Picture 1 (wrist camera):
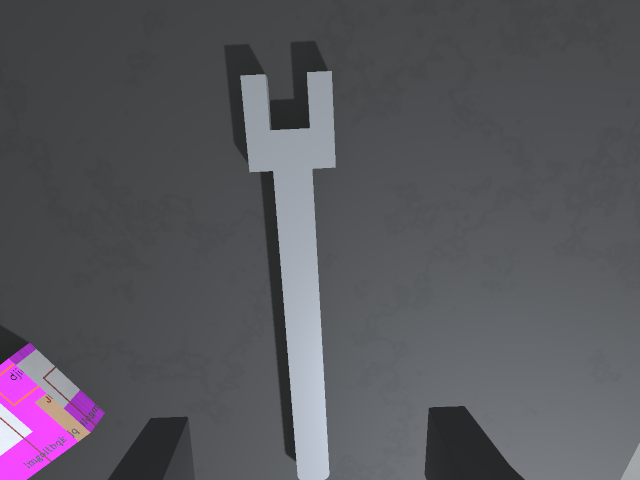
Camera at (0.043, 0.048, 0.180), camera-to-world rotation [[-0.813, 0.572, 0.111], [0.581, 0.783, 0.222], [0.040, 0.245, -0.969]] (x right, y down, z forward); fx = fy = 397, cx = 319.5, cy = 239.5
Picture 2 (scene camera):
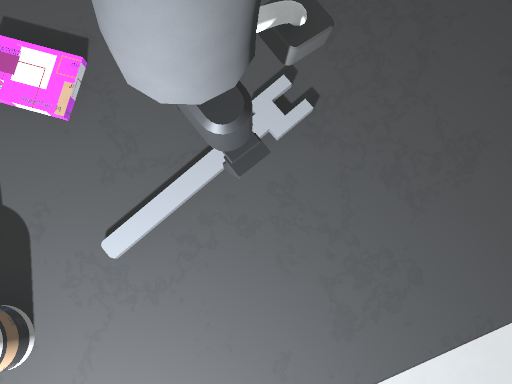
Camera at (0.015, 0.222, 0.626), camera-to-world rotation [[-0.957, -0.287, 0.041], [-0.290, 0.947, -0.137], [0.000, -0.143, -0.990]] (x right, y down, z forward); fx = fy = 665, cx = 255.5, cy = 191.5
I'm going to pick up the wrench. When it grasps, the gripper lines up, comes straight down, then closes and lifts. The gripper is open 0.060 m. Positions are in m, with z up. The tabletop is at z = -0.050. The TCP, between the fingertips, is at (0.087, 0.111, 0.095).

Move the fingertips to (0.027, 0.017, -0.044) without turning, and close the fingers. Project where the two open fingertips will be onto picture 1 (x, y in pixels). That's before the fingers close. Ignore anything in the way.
(236, 71) and (351, 70)

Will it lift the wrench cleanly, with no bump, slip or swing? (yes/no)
no

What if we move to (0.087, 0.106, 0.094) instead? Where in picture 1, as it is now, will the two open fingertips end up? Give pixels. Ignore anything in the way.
(180, 439) and (416, 429)

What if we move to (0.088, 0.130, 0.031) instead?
(260, 368) and (402, 363)
